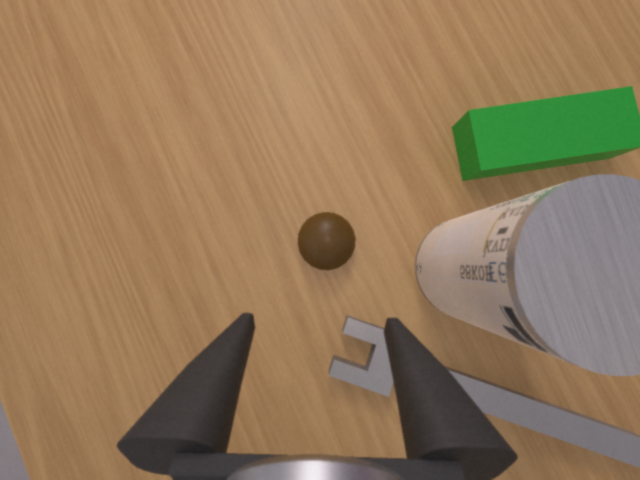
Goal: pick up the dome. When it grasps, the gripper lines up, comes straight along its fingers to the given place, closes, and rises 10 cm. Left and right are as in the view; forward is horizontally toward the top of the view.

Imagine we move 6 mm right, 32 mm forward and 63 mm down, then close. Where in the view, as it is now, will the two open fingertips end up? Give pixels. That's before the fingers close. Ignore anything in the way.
[283, 256] and [372, 259]

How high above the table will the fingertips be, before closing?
11 mm

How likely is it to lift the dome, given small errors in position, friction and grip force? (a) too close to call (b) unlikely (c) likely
b

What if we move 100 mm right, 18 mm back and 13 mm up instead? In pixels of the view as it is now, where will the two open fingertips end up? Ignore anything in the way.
[476, 367] and [620, 372]

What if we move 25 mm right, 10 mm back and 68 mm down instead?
[309, 316] and [397, 319]

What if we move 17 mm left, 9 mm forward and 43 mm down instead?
[243, 292] and [342, 296]

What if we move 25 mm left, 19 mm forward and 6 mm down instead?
[208, 280] and [333, 284]
